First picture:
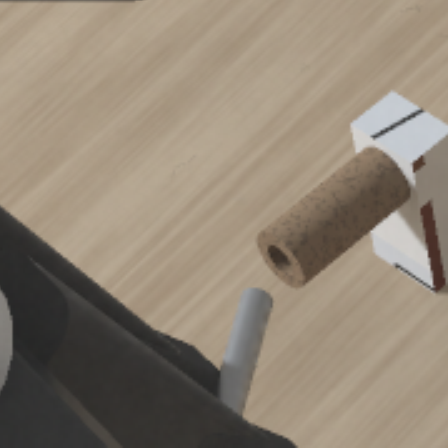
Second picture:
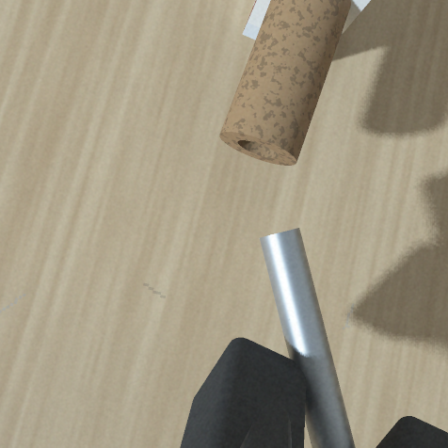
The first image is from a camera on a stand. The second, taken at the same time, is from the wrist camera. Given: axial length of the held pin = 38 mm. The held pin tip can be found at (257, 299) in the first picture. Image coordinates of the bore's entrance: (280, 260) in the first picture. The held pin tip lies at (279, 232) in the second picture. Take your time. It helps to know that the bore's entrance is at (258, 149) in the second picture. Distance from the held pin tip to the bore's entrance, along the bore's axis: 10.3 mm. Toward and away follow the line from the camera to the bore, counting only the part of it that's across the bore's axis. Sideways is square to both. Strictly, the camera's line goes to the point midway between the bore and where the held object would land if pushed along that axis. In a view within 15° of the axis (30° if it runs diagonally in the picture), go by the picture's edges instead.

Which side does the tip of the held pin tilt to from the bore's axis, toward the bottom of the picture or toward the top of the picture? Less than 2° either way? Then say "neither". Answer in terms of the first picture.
up

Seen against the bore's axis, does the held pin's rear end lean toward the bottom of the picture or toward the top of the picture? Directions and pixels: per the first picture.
down

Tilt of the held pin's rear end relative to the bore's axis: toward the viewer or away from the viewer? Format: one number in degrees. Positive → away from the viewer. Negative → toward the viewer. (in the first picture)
-22

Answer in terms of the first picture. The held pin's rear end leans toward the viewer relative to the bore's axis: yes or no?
yes

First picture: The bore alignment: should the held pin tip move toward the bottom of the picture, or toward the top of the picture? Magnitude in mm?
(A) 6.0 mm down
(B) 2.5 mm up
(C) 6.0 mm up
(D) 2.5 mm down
B

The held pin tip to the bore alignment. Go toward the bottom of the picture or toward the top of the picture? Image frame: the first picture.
up

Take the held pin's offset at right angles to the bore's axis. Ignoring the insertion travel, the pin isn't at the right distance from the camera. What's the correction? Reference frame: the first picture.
Move it farther from the camera.
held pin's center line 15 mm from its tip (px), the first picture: (237, 370)
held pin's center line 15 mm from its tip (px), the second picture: (307, 345)
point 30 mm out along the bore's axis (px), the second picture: (180, 364)
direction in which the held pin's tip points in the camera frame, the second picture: [-0.25, -0.97, 0.05]
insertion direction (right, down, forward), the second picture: [0.30, -0.93, 0.22]
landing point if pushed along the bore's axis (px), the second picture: (304, 160)
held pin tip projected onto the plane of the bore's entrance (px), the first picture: (302, 262)

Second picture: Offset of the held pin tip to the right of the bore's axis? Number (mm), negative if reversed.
6.4

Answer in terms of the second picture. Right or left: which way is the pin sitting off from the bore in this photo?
right
